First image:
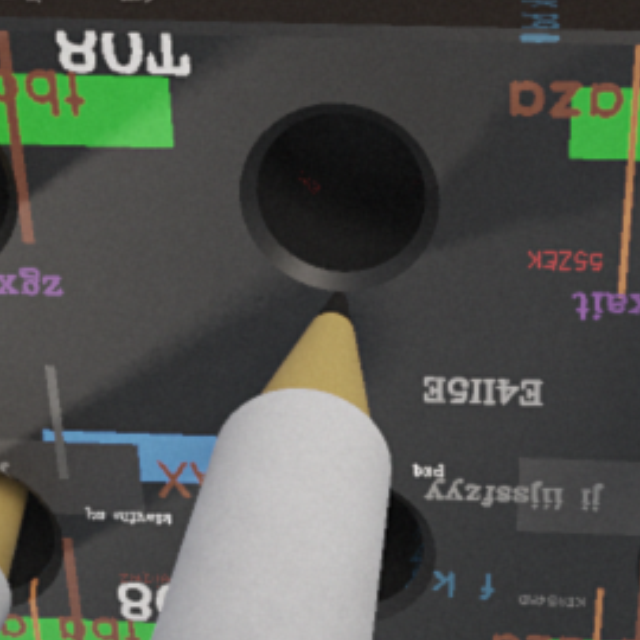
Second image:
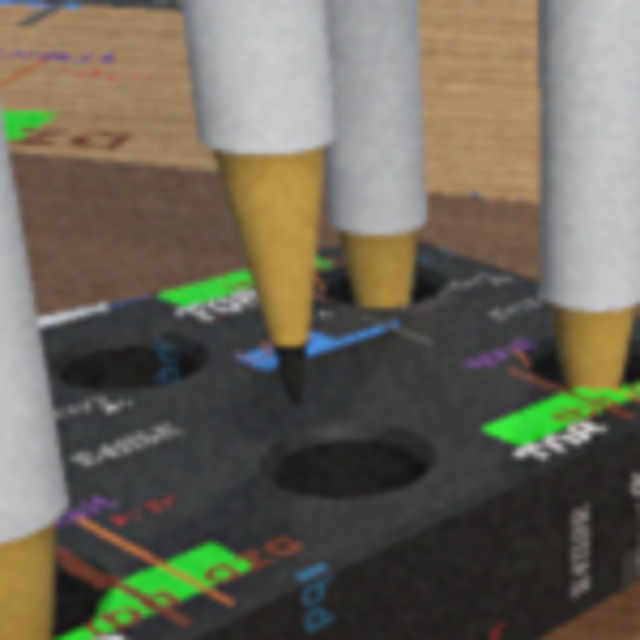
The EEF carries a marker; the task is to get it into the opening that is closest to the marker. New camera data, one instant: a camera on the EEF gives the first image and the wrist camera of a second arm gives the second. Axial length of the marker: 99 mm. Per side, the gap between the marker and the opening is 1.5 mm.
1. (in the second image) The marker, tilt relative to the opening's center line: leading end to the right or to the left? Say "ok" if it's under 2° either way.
ok
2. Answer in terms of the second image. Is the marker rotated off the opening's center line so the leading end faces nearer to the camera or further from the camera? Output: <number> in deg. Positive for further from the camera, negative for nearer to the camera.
+1.0
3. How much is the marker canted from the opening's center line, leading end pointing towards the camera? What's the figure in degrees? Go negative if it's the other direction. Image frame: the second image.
-1.0
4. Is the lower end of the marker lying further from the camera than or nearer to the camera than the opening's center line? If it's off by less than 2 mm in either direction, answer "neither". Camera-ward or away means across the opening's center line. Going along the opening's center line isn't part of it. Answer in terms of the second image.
further
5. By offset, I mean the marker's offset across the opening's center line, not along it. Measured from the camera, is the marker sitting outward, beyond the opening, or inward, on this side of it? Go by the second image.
Outward
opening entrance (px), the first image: [339, 199]
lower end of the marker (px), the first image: [339, 297]
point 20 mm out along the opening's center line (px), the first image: [313, 281]
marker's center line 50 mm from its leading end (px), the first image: [274, 594]
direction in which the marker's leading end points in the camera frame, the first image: [0.03, -0.45, 0.89]
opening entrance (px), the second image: [349, 459]
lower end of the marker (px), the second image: [296, 401]
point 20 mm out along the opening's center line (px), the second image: [338, 302]
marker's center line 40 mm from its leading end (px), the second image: [260, 69]
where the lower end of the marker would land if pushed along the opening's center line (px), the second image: [299, 438]
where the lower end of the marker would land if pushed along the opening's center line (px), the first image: [344, 277]
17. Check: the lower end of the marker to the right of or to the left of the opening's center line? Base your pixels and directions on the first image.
right
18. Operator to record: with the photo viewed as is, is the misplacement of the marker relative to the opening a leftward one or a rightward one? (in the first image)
Rightward
